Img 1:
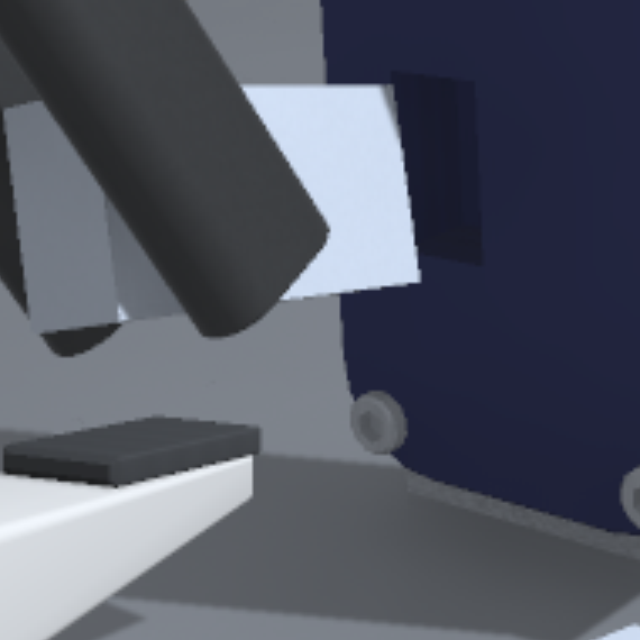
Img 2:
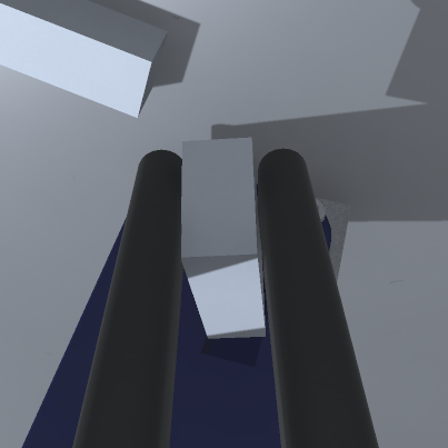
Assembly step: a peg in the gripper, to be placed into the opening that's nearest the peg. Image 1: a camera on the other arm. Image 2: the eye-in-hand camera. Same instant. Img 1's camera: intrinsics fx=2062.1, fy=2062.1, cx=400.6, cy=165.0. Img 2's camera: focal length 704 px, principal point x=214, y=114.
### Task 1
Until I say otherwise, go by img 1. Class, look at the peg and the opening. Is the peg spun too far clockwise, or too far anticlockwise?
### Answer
anticlockwise
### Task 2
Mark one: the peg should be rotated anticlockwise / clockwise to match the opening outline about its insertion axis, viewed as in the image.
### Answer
clockwise
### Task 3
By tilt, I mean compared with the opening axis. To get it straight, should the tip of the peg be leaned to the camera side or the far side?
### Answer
Lean it 6° to the camera side.
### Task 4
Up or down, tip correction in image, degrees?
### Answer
Up 10°
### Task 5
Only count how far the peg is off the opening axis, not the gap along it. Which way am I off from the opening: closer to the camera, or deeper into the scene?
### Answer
Closer to the camera.
